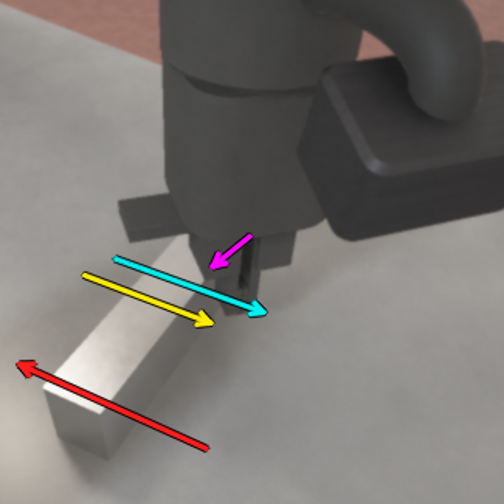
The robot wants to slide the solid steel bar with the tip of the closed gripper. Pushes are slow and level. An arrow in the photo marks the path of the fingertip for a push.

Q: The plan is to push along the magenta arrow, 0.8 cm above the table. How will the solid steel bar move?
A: It slides along with almost no turn.
